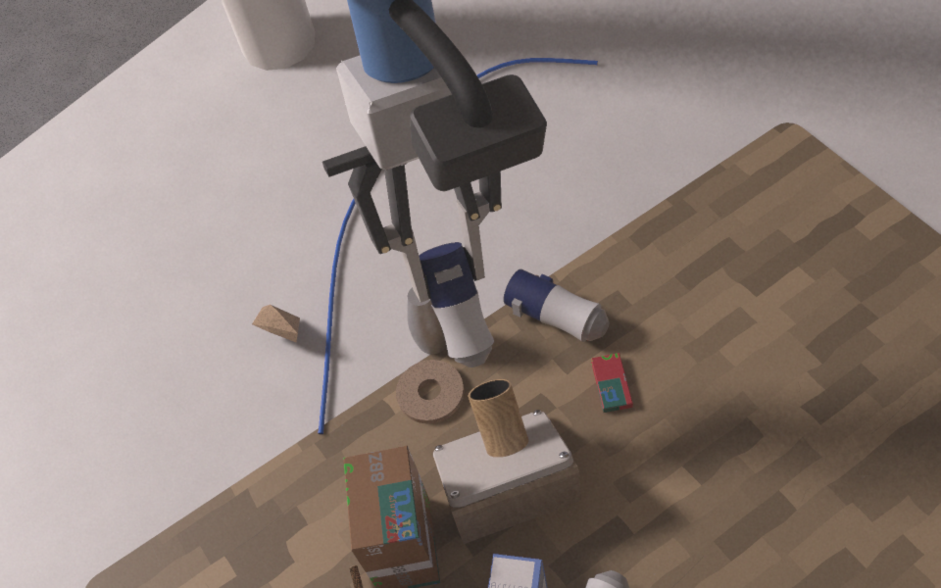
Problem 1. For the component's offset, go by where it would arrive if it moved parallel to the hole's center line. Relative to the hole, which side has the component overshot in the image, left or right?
Left
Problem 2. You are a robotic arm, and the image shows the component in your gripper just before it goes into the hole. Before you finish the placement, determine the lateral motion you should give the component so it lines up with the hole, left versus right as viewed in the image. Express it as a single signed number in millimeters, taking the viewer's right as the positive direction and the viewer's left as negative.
+2.8 mm
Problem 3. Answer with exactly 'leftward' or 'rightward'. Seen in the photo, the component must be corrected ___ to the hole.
rightward
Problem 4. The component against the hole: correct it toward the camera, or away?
away
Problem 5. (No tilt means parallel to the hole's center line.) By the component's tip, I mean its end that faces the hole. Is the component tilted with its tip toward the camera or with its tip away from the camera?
It's tilted 2° with its tip toward the camera.
